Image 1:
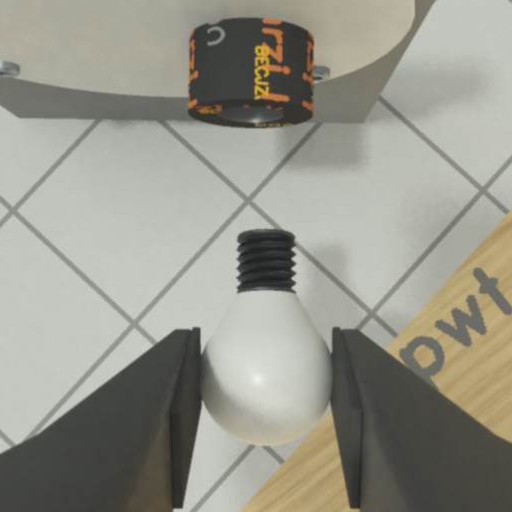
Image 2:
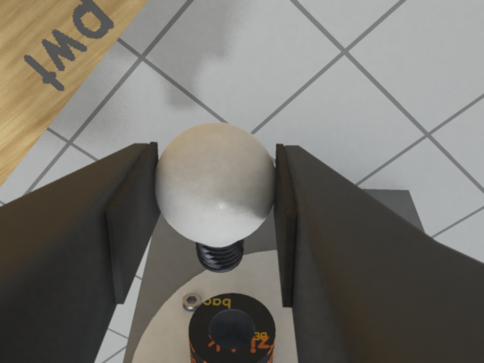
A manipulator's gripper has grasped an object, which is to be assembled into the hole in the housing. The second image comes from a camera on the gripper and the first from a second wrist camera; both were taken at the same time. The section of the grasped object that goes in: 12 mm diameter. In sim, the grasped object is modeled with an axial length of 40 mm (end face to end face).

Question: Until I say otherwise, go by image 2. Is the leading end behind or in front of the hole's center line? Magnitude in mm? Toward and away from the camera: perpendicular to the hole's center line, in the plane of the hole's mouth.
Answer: Behind, 7 mm
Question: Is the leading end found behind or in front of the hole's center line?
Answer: Behind
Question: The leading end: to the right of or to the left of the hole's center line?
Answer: Left
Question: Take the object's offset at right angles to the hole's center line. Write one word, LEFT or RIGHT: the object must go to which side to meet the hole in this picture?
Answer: RIGHT
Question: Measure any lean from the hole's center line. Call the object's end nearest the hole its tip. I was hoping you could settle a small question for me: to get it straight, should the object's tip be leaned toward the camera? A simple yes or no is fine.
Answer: Yes
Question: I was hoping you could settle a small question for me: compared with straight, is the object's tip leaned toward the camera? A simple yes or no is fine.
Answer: No
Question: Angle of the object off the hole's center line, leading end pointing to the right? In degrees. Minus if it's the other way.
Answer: +1.3
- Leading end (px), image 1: (266, 235)
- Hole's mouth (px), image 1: (250, 114)
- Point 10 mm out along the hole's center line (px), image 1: (249, 167)
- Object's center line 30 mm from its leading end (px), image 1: (266, 390)
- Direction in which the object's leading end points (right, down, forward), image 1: [0.00, -0.97, 0.23]
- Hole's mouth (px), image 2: (232, 328)
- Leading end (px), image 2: (220, 253)
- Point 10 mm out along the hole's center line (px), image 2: (232, 306)
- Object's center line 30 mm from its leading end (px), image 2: (215, 174)
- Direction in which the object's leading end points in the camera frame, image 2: [0.00, 0.66, 0.75]
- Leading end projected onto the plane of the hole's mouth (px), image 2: (221, 307)
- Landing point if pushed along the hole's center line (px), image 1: (268, 123)
